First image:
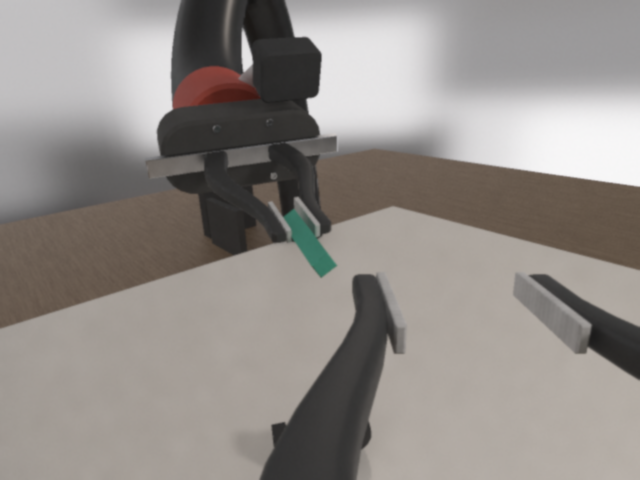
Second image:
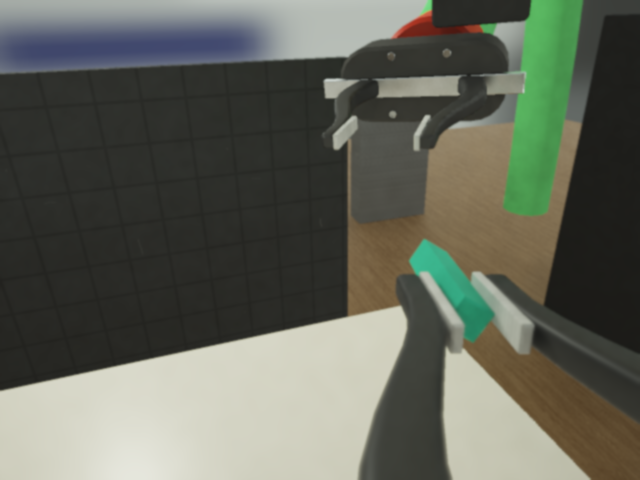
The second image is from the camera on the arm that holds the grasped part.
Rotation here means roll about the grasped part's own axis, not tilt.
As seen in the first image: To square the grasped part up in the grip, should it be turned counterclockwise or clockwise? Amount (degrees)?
clockwise, 31°
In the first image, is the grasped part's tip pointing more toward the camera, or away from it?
toward
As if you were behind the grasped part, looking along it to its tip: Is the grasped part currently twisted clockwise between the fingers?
yes
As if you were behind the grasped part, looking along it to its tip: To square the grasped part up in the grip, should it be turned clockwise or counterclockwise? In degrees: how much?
counterclockwise, 31°
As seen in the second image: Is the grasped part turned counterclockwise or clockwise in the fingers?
clockwise
